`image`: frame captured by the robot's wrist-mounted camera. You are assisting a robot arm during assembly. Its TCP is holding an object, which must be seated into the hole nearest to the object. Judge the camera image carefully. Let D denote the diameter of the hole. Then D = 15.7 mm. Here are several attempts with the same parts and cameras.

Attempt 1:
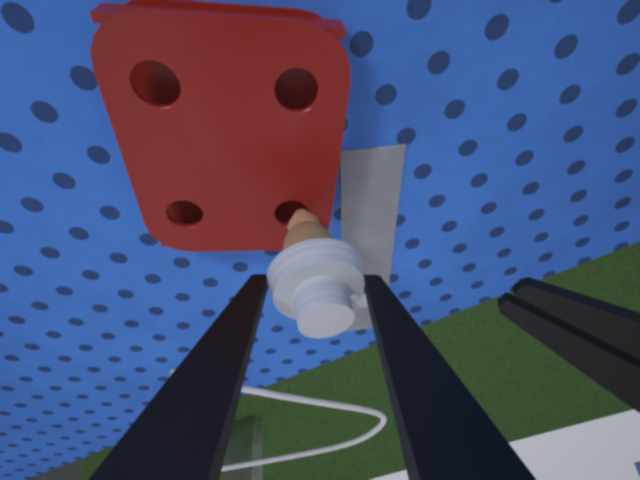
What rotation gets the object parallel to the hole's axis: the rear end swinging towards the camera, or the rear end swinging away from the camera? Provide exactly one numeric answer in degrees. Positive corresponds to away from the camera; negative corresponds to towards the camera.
+1
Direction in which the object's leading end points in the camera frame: [-0.19, -0.68, 0.71]

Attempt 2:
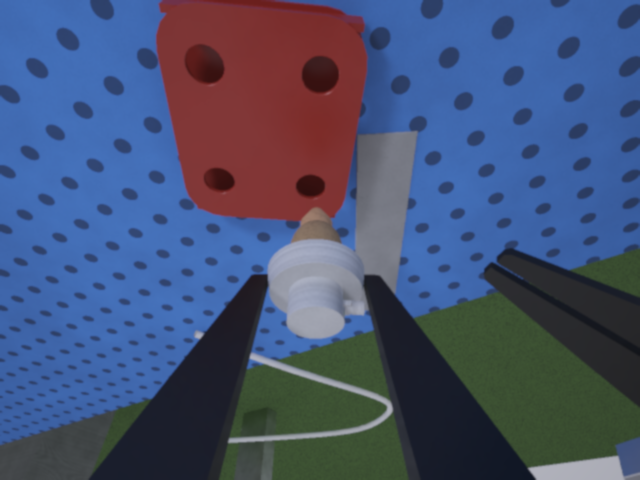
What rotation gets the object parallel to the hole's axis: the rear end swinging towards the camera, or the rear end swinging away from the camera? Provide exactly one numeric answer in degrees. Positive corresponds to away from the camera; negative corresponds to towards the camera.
0
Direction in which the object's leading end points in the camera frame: [0.00, -0.70, 0.71]

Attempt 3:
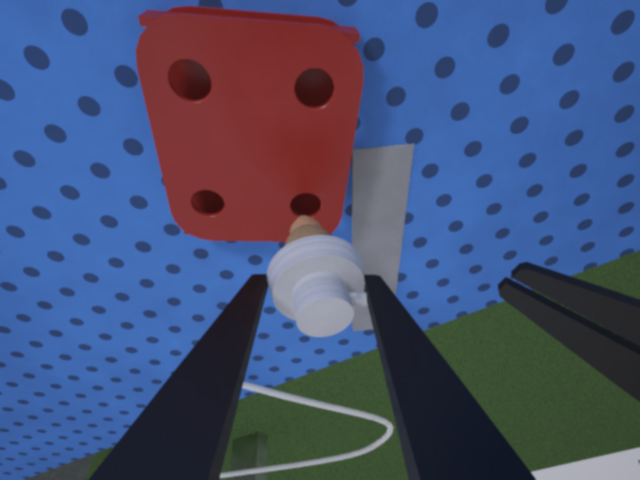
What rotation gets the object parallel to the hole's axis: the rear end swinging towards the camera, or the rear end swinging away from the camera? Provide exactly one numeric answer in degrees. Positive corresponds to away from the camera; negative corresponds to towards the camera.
+4
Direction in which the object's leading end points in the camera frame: [-0.16, -0.60, 0.78]

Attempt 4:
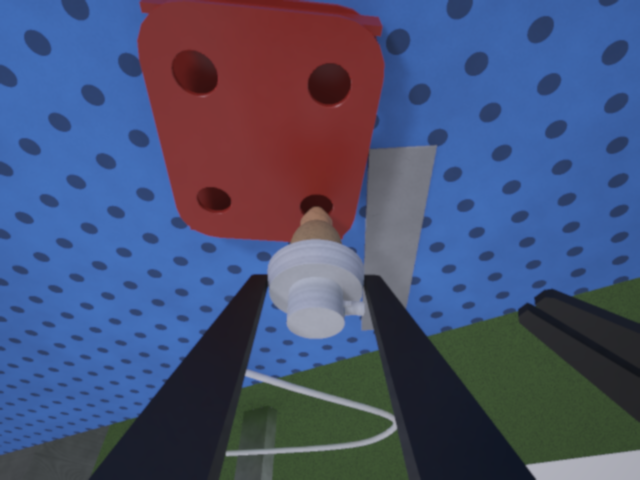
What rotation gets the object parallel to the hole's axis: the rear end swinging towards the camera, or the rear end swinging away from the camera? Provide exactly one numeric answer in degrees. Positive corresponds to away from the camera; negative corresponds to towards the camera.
0
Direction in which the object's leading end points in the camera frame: [0.00, -0.71, 0.71]
